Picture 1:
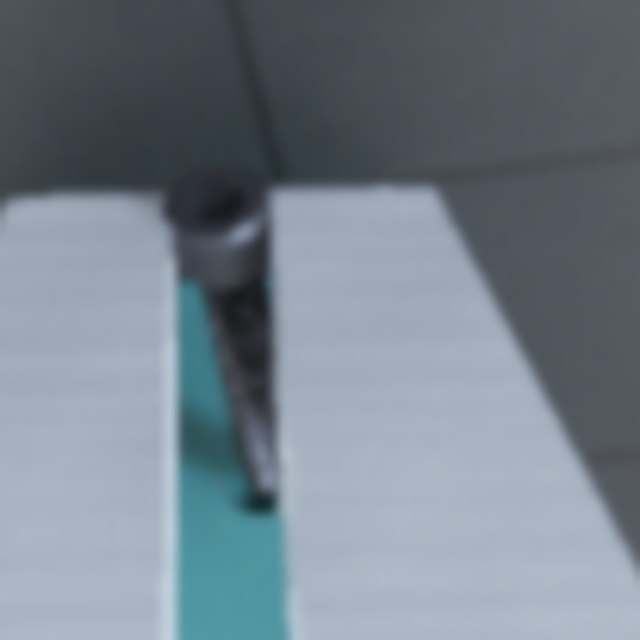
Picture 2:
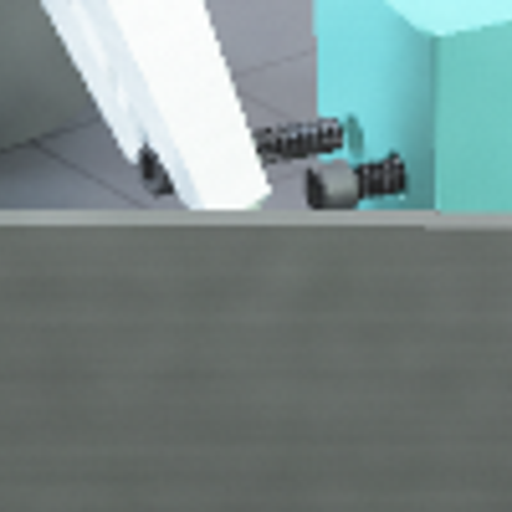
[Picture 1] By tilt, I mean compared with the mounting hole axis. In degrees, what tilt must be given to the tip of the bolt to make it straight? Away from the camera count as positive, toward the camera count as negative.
-5°
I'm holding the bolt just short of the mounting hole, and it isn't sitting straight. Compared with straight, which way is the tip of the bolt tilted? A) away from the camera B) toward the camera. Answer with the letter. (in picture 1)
A
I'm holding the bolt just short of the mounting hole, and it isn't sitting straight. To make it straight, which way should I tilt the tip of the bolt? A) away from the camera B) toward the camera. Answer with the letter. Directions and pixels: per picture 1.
B
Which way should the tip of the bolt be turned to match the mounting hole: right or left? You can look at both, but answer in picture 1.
Left
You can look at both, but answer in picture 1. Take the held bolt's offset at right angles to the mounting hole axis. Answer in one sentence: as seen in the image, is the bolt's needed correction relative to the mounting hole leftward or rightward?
Its needed correction is leftward.
